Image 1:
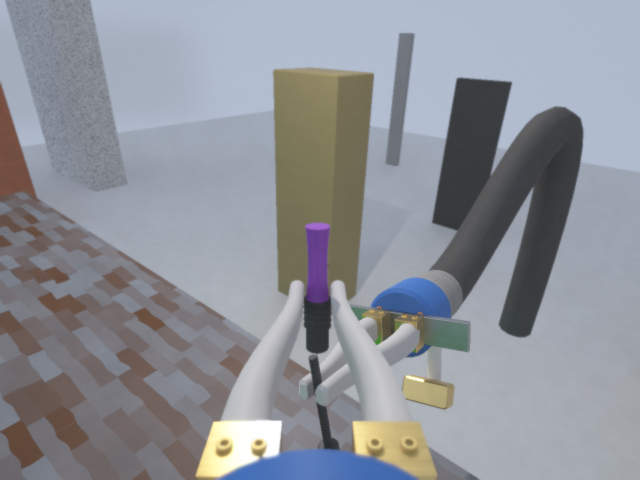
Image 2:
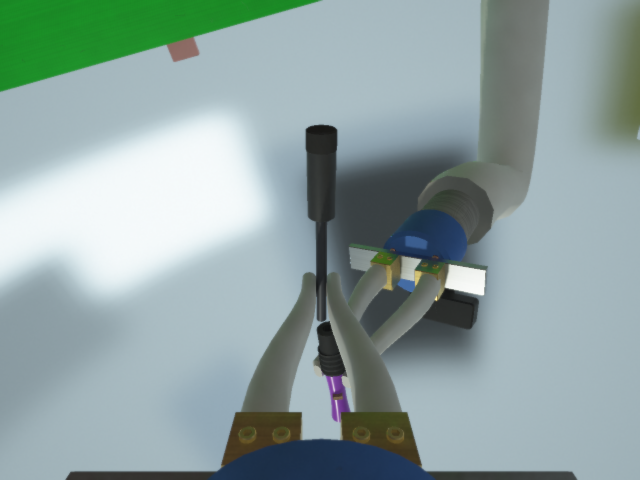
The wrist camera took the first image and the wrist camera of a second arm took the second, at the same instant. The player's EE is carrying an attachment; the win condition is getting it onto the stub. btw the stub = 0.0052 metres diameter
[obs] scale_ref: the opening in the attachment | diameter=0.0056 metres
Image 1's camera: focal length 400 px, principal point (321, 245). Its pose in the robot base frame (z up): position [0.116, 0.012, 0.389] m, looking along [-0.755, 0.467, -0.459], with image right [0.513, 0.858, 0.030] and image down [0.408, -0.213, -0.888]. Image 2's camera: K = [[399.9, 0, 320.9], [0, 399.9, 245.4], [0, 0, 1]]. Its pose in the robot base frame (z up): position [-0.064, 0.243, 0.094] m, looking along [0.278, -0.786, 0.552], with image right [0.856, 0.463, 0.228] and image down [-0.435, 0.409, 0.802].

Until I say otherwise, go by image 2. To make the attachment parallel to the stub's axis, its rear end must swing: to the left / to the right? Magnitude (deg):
8 degrees left
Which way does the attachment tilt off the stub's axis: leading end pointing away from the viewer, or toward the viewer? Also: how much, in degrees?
4 degrees away
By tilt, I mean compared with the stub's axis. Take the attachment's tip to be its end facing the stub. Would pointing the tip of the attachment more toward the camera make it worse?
No
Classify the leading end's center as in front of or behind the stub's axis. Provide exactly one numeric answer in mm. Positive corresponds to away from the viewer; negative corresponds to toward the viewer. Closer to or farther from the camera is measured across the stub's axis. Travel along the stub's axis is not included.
-0.6
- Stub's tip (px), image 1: (313, 357)
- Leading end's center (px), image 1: (317, 347)
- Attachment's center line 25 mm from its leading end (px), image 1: (317, 304)
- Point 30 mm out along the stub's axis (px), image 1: (304, 306)
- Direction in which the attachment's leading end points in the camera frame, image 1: [-0.01, 0.95, 0.32]
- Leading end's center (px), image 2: (327, 328)
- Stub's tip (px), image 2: (321, 318)
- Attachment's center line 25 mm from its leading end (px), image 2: (333, 363)
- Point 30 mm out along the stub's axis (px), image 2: (321, 359)
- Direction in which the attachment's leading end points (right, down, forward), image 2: [-0.13, -0.88, -0.46]
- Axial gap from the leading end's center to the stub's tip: 6.2 mm
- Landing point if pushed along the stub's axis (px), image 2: (327, 319)
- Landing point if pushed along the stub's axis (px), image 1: (319, 357)
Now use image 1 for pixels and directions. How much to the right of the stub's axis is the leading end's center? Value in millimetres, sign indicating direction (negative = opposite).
3.0
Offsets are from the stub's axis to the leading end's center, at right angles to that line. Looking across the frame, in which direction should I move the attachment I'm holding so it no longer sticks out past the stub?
To the left.
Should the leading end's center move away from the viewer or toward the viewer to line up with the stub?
Away
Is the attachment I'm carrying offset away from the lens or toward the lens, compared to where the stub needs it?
It's offset toward the lens.
